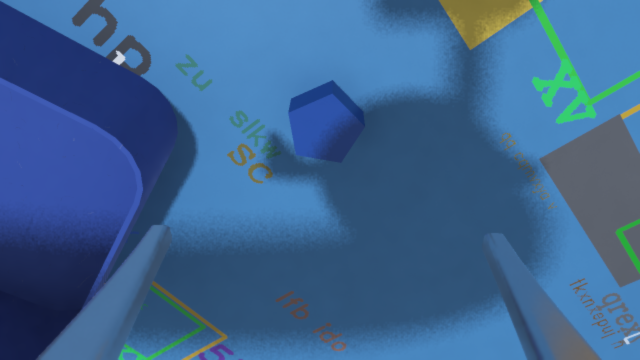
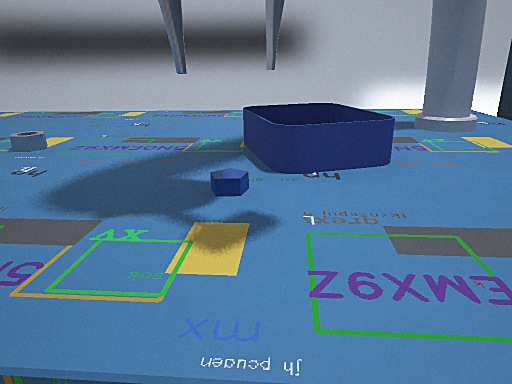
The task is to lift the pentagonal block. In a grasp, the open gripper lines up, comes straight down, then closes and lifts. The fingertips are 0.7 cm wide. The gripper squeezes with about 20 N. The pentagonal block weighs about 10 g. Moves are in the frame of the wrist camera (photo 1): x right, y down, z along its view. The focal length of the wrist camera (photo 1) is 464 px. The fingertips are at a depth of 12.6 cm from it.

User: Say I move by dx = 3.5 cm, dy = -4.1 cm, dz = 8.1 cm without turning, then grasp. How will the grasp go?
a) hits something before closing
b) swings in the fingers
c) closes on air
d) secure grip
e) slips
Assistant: a

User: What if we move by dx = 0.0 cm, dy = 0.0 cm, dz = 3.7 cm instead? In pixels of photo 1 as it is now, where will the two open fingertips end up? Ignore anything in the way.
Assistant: [204, 221] and [445, 226]

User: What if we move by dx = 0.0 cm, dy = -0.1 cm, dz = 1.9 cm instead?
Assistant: [190, 222] and [462, 229]

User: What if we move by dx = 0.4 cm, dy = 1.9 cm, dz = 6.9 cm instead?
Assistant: [233, 259] and [435, 265]

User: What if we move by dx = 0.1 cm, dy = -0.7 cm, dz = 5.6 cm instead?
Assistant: [220, 198] and [436, 203]
